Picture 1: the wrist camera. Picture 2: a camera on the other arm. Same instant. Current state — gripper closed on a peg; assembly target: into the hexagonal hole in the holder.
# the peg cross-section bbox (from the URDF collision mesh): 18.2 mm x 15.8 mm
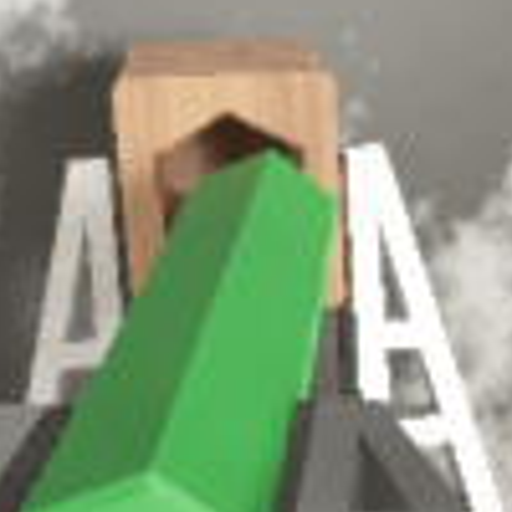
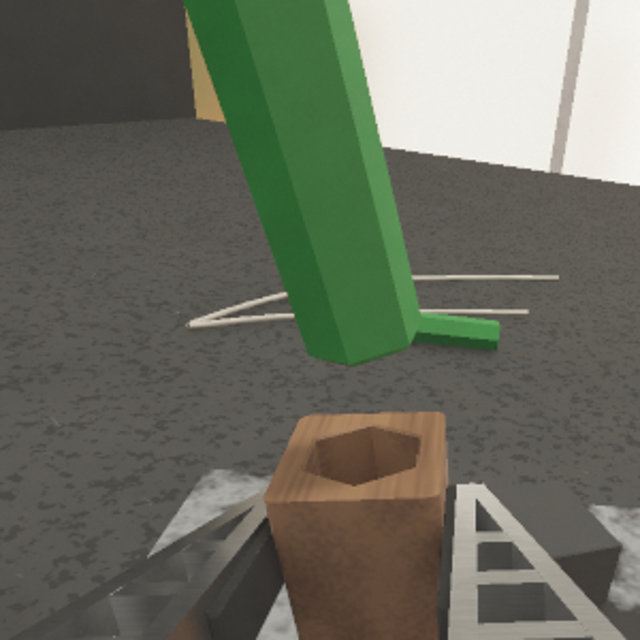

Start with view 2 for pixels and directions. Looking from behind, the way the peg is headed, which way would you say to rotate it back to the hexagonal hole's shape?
Counterclockwise.
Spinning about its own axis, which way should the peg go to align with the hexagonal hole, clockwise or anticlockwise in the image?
It should go anticlockwise.
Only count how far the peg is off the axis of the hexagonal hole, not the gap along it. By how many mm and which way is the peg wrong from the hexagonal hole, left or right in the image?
3.0 mm right
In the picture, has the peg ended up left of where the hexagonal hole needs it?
No
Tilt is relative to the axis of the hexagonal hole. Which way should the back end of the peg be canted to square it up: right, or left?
It should be canted right.
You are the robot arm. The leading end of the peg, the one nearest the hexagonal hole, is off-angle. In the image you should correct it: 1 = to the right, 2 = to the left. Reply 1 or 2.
2
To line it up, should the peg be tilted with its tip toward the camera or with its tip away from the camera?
Tilt it 2° with its tip toward the camera.
